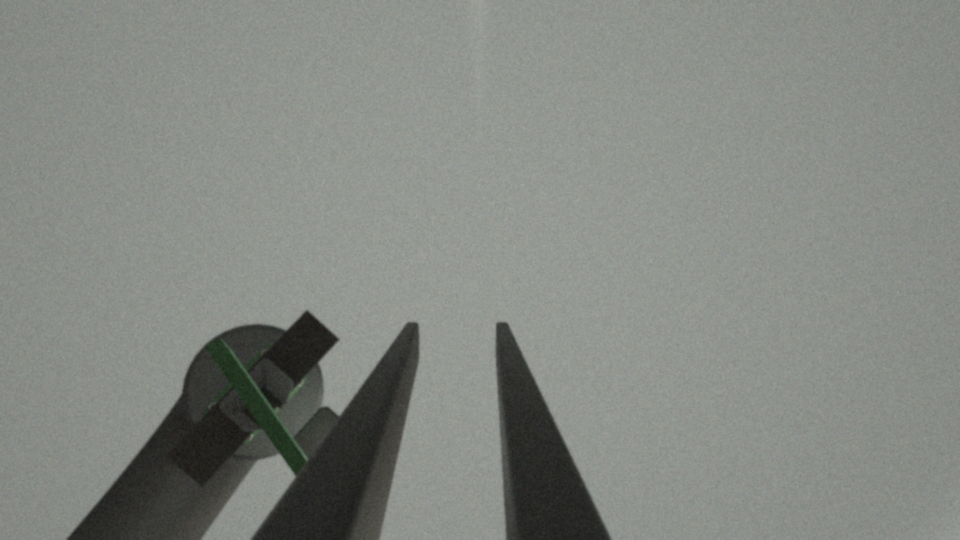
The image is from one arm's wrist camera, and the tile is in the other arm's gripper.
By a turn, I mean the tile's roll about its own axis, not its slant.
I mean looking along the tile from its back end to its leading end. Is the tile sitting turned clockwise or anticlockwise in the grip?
anticlockwise
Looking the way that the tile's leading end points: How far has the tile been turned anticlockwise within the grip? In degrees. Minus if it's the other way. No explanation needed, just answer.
13
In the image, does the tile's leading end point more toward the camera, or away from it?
toward
